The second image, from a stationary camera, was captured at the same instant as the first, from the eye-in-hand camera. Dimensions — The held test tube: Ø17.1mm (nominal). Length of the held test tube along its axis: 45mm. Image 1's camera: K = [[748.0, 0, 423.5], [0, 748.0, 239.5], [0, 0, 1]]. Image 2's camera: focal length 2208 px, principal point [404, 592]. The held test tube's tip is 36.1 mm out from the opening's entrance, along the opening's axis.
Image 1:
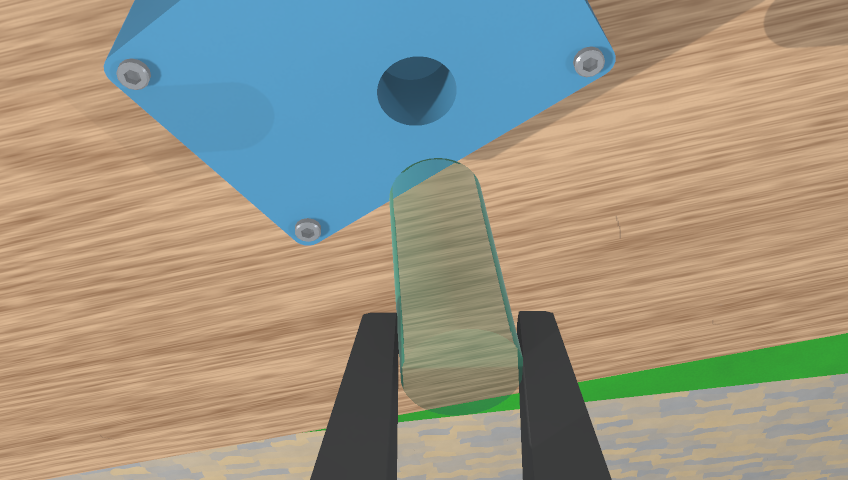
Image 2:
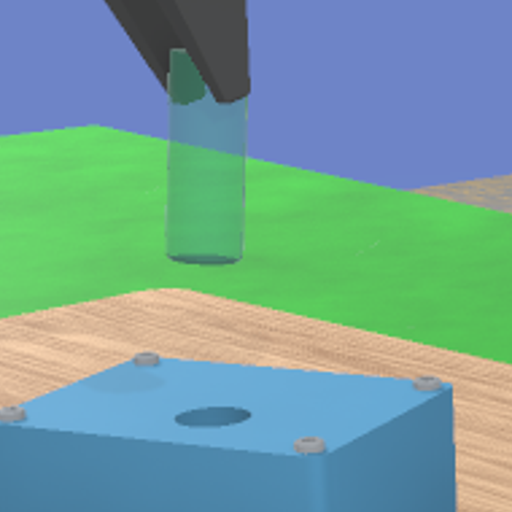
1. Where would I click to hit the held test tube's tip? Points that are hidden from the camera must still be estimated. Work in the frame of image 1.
[435, 195]
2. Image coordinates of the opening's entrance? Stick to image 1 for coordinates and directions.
[416, 92]
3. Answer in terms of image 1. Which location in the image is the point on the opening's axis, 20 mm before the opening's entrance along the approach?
[423, 145]
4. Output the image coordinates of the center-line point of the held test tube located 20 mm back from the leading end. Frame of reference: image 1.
[445, 262]
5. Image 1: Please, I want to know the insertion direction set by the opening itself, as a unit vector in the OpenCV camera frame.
[-0.07, -0.68, 0.73]
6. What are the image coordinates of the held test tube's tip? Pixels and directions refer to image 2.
[204, 259]
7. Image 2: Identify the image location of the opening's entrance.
[213, 416]
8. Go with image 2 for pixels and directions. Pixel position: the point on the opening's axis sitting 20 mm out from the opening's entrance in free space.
[206, 330]
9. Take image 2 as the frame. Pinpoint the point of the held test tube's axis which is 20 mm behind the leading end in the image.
[206, 167]
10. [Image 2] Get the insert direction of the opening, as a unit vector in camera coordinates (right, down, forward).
[0.04, 0.94, 0.34]
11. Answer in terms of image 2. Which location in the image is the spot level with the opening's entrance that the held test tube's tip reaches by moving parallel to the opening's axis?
[215, 417]
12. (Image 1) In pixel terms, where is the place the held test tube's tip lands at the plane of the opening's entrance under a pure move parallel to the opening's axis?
[421, 91]
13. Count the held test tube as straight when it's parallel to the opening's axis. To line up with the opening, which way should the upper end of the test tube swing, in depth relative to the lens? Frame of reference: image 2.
Toward the lens
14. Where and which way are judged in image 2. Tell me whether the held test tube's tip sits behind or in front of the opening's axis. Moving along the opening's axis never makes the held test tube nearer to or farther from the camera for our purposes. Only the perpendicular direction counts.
in front
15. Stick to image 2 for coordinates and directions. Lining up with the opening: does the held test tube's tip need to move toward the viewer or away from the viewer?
away
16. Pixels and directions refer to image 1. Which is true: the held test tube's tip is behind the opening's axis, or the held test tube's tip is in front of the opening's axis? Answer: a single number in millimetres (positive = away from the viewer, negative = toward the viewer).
-0.1
